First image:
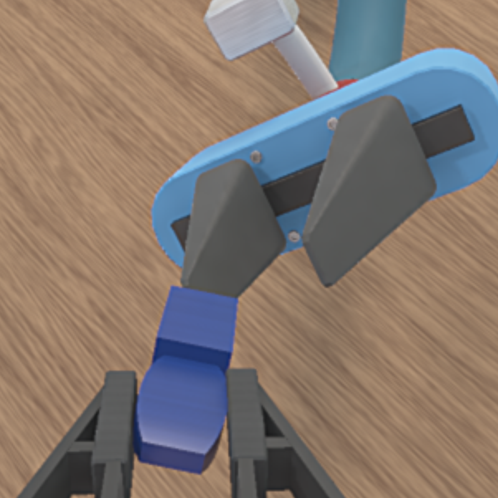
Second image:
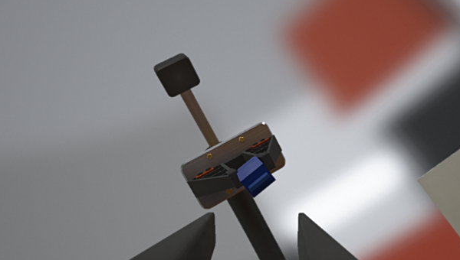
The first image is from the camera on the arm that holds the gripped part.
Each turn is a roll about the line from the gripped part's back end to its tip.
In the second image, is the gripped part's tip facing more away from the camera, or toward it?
Toward
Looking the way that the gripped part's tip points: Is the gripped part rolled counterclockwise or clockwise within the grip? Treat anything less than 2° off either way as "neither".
Clockwise
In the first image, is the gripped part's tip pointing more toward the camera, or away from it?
Away
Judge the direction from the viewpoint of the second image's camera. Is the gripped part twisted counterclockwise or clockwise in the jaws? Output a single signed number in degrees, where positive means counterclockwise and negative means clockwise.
11
